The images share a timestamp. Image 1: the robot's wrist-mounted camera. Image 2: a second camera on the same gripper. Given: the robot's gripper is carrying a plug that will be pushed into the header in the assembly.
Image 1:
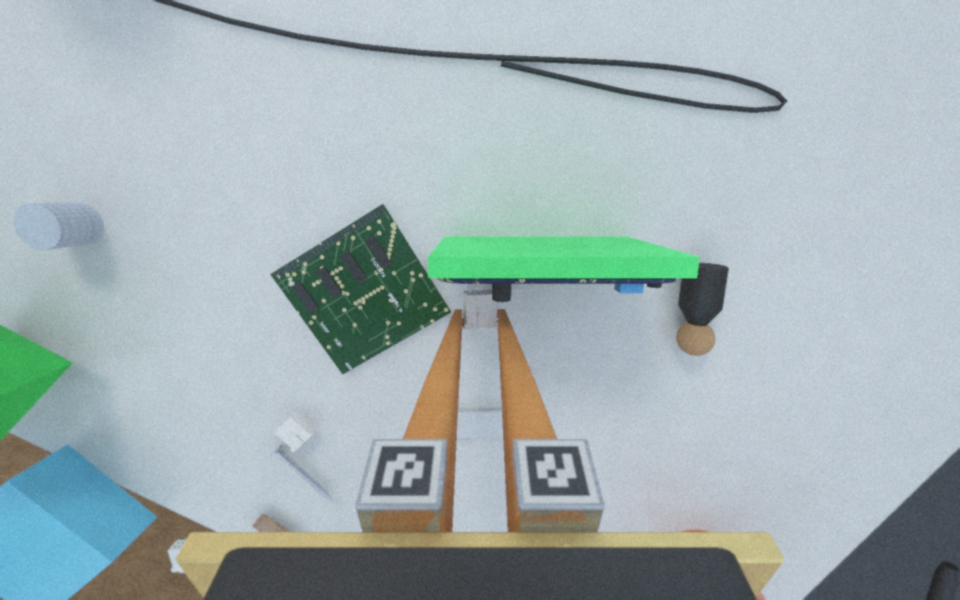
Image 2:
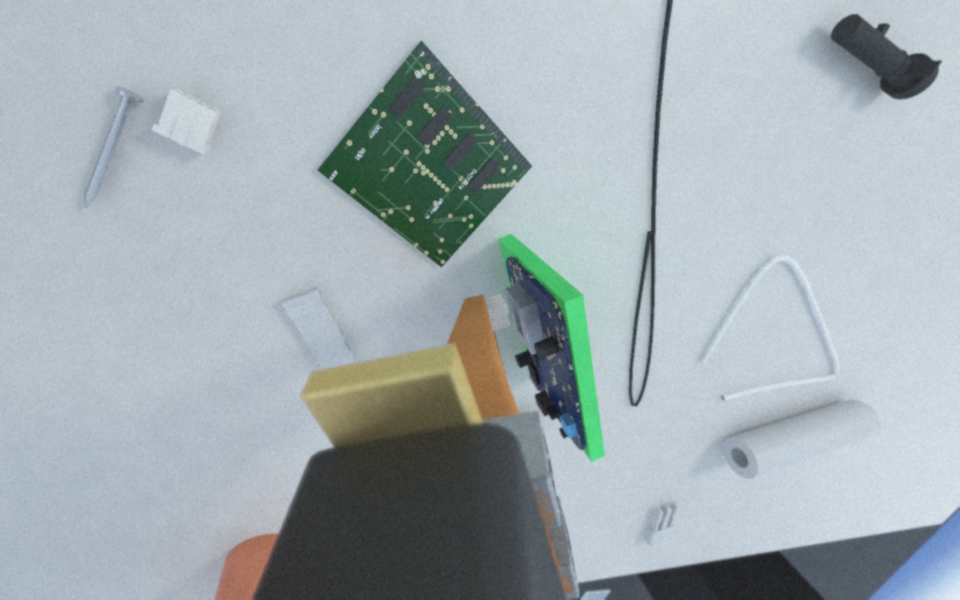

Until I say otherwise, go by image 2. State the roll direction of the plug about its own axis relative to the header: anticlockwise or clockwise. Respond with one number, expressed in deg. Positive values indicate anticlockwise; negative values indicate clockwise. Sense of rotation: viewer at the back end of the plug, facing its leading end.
-13
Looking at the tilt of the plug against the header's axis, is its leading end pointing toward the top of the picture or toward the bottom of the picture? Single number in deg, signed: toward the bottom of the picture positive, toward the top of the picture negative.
2
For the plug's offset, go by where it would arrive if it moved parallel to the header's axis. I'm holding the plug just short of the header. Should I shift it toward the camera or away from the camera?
I should shift it away from the camera.
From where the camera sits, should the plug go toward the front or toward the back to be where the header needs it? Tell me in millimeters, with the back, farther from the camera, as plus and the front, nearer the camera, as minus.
+2.6 mm
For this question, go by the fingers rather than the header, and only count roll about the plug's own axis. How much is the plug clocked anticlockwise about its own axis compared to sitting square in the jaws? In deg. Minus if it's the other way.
-13
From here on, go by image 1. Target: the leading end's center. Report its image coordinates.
[480, 292]
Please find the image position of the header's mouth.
[497, 284]
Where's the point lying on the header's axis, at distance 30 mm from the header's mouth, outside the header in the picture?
[496, 355]
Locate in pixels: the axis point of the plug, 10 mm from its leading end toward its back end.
[479, 315]
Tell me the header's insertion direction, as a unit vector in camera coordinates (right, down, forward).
[0.00, -0.97, -0.25]
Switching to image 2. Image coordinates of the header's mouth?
[517, 321]
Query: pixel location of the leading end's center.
[505, 309]
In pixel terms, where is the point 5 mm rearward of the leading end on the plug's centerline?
[494, 313]
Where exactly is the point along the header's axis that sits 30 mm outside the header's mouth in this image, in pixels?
[451, 348]
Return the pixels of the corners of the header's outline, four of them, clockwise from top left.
[511, 304], [518, 313], [524, 338], [517, 329]
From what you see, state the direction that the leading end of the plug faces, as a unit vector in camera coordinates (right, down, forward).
[0.94, -0.32, 0.11]
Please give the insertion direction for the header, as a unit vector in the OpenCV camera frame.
[0.92, -0.36, 0.14]
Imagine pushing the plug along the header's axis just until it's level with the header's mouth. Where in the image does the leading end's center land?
[513, 306]
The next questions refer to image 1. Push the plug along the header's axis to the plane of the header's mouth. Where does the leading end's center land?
[480, 283]
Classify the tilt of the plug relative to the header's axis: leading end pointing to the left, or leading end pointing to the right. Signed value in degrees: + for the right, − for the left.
1
